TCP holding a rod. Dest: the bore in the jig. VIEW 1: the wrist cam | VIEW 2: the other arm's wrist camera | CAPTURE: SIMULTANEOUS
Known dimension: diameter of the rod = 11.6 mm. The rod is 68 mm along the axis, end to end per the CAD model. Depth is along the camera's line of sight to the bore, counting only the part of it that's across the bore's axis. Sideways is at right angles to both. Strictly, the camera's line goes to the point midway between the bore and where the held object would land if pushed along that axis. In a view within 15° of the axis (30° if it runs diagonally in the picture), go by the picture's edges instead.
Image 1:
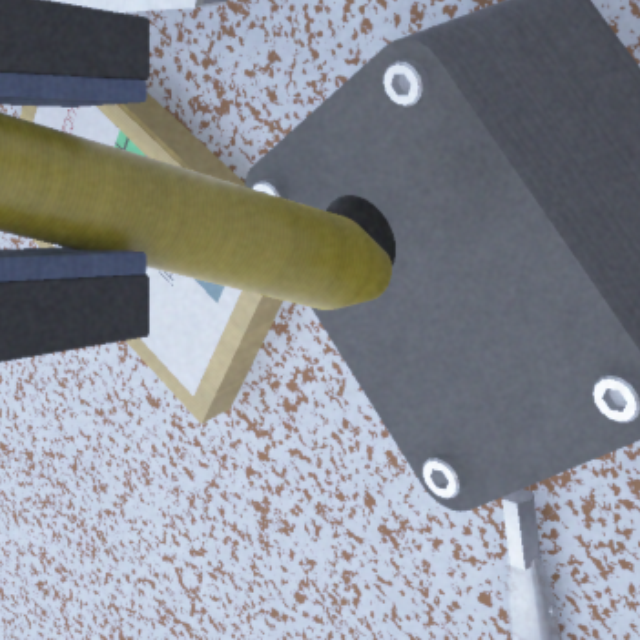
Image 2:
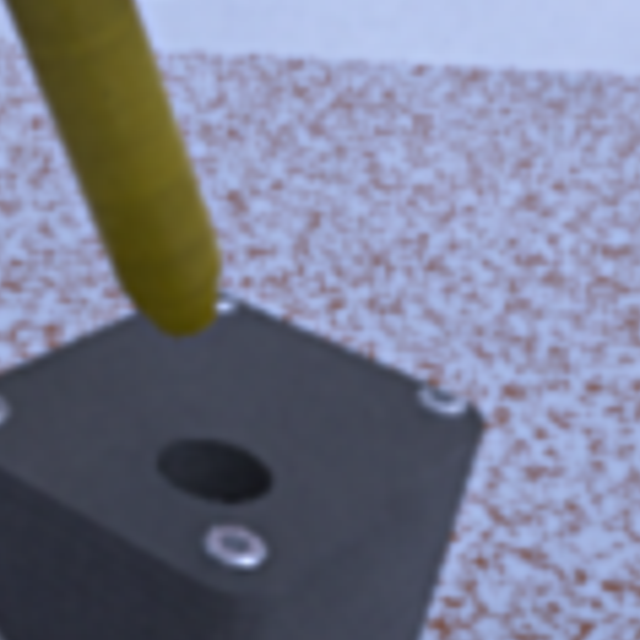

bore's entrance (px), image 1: (358,238)
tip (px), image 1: (369,273)
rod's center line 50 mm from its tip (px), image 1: (48,185)
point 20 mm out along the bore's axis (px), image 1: (258,286)
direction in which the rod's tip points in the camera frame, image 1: [0.80, 0.22, 0.55]
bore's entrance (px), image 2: (214,469)
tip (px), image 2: (187,316)
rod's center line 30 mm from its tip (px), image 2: (101,84)
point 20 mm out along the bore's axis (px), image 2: (251,298)
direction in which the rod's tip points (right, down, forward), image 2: [0.33, 0.75, 0.57]
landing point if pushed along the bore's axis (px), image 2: (168,412)
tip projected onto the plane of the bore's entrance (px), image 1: (429,243)

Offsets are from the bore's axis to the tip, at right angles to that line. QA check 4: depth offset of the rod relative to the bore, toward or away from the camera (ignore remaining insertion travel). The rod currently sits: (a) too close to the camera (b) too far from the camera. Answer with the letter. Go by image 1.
a

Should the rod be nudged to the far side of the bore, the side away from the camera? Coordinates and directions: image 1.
Yes
